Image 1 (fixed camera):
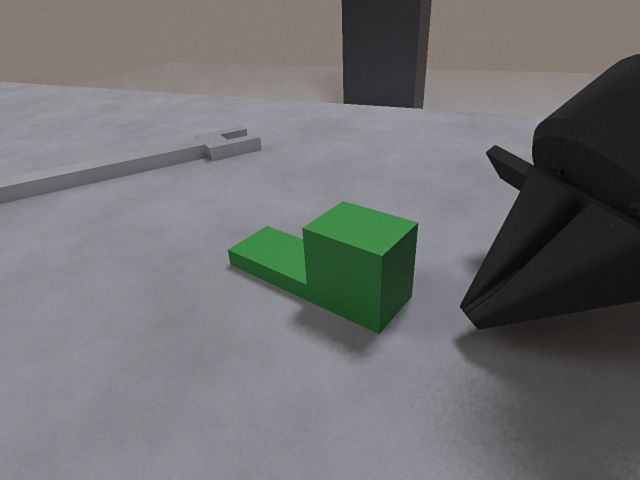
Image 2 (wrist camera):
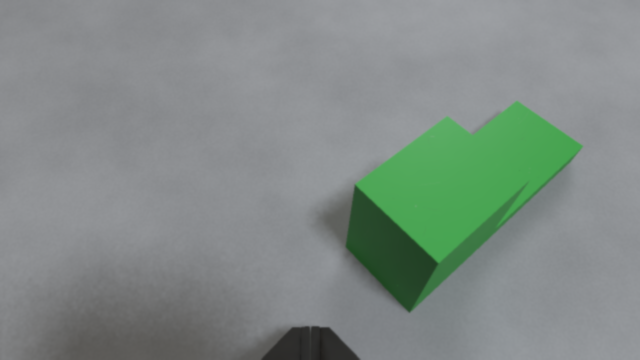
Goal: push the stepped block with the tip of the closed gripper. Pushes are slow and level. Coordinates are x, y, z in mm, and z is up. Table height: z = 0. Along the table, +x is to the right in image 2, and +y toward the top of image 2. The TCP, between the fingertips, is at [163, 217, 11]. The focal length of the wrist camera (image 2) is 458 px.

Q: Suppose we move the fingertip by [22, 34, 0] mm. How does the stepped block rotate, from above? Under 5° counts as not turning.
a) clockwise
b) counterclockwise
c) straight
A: a

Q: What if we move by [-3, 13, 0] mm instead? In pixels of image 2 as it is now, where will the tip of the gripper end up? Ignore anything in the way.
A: [298, 287]

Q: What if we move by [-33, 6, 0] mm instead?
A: [191, 309]

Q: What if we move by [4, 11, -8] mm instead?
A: [325, 302]
